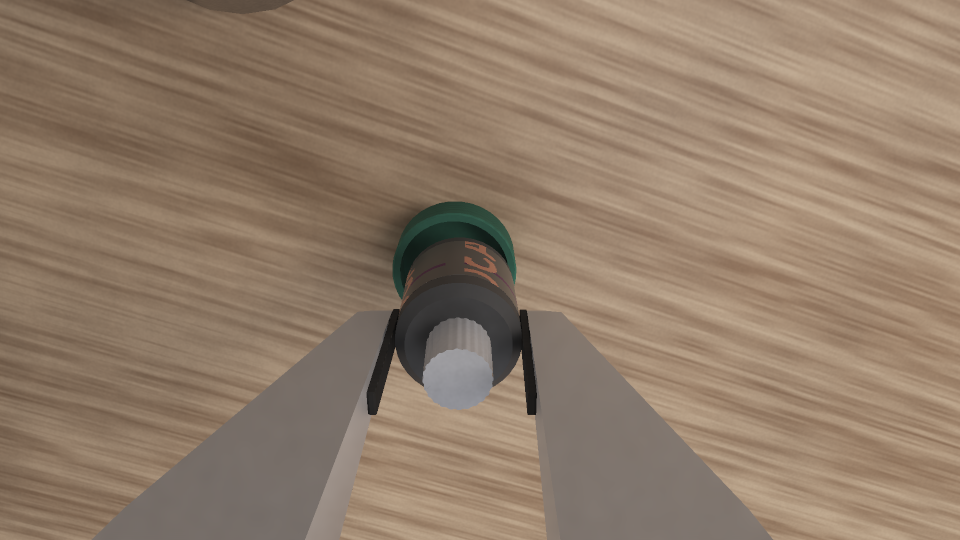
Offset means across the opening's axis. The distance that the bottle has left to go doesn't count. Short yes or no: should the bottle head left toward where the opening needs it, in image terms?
Yes
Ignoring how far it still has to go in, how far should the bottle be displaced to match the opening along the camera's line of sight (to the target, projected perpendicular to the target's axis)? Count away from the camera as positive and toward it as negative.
-1.2 mm
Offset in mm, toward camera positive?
-1.2 mm
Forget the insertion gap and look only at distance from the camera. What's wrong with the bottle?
Too far from the camera.
